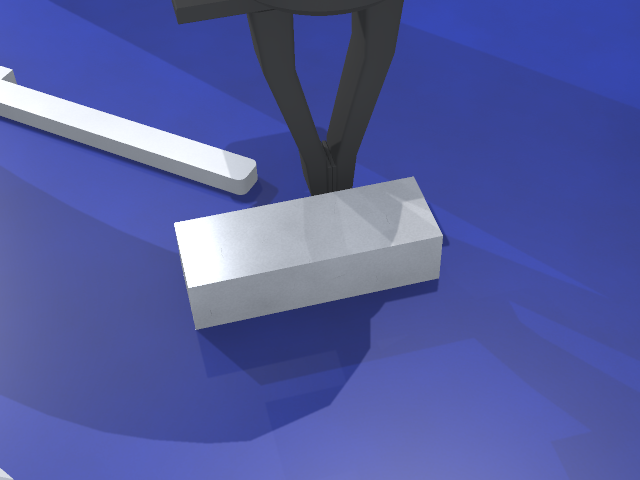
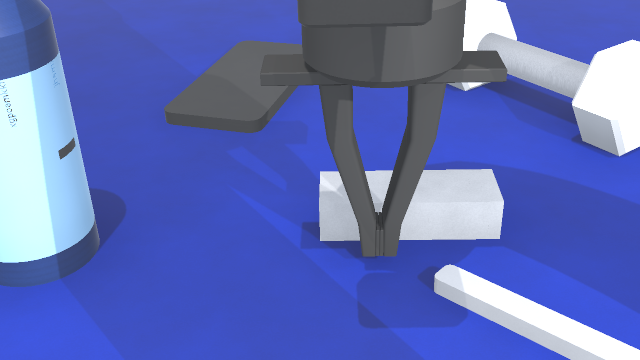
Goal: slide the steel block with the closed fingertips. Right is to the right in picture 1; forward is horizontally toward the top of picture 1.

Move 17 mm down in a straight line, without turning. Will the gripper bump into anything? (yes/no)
yes
